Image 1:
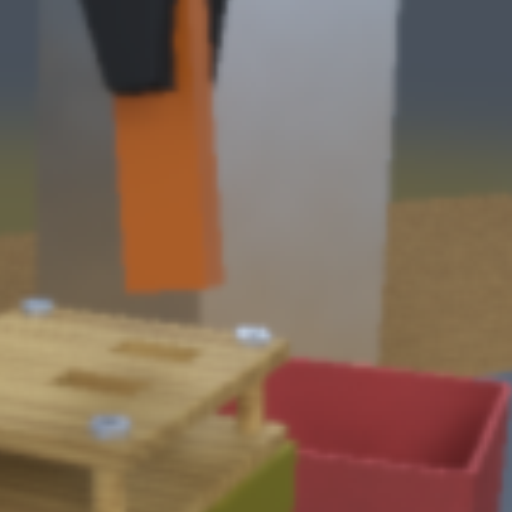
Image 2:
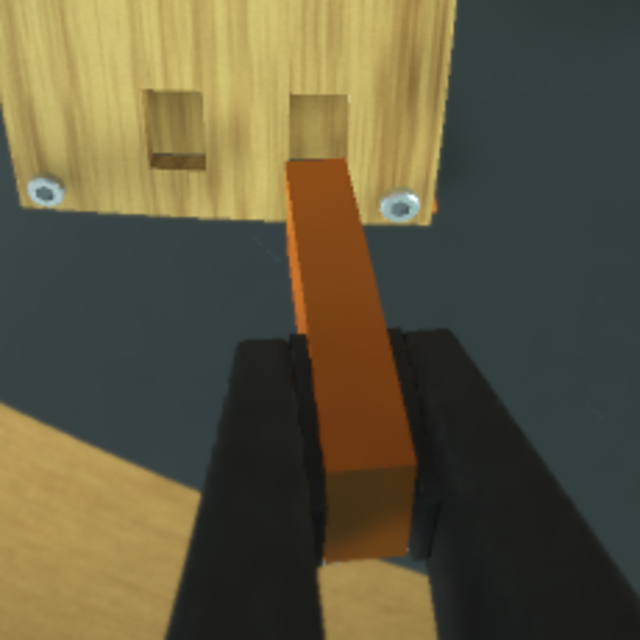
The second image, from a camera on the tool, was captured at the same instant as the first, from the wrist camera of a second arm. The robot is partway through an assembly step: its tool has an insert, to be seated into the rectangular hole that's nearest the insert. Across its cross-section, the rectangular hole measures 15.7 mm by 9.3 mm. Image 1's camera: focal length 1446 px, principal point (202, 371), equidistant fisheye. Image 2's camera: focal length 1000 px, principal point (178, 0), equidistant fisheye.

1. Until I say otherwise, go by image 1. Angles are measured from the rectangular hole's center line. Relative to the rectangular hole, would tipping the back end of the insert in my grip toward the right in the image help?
Yes
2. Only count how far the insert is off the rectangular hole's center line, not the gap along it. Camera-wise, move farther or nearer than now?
Farther
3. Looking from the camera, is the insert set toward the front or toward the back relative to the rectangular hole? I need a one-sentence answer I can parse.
It is set toward the front.
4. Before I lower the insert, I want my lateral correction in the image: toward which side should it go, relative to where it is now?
The left.
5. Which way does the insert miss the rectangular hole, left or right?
right
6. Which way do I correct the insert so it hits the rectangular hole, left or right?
left
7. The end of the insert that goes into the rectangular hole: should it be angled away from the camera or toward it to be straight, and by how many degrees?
Away from the camera, 10°
